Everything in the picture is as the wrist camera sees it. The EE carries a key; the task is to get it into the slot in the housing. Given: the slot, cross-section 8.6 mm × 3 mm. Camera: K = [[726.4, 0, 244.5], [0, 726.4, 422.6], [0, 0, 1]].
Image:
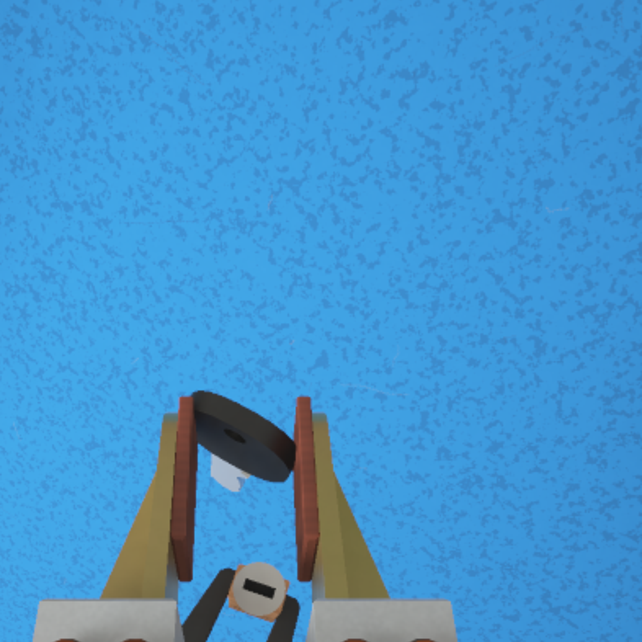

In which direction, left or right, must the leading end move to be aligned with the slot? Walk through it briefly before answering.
Leading end at (231, 483), slot at (259, 588)
Gap along the axis ≈ 56.3 mm
Pushed straight in, it lands at (230, 535)
Its miss has a component of 28.7 px left
Scale that way ≈ 3.66 px/mm
Offset = 28.7 / 3.66 = 7.8 mm
Final answer: Right
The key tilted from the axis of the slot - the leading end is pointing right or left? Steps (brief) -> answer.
Leading end at (231, 483)
30 mm back along its center line: (238, 439)
If it were straight, that would be at (231, 436)
The difference has a component of 6.8 px right
At about 6.08 px/mm, that's 6.8 / 6.08 = 1.1 mm
Its rear end leans asin(1.1 / 30) = 2° that way, so its leading end points left
Final answer: Left
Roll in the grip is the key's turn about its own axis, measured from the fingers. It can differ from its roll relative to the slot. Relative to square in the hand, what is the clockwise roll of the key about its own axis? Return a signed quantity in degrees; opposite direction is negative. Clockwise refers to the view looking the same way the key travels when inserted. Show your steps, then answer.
Across its leading end, its midline runs from (225, 480) to (236, 486)
Square in the fingers, that would run from (225, 483) to (237, 483)
So it's rolled about 29° clockwise
Final answer: 29
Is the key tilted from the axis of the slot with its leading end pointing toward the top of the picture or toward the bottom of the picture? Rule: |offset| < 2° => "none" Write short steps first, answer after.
Leading end at (231, 483)
30 mm back along its center line: (238, 439)
If it were straight, that would be at (231, 436)
The difference has a component of 2.2 px toward the bottom of the picture
At about 5.77 px/mm, that's 2.2 / 5.77 = 0.4 mm
Its rear end leans asin(0.4 / 30) = 1° that way, so its leading end points toward the top of the picture
Final answer: none
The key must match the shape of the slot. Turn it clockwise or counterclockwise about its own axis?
Counterclockwise
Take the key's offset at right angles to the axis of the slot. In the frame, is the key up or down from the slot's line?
It's up from the line in the frame.
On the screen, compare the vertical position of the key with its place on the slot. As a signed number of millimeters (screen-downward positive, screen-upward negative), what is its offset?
-14.3 mm
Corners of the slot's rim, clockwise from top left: (245, 578), (276, 588), (272, 599), (242, 588)
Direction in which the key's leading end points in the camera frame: [-0.06, 0.32, 0.94]
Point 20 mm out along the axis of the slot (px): (262, 578)
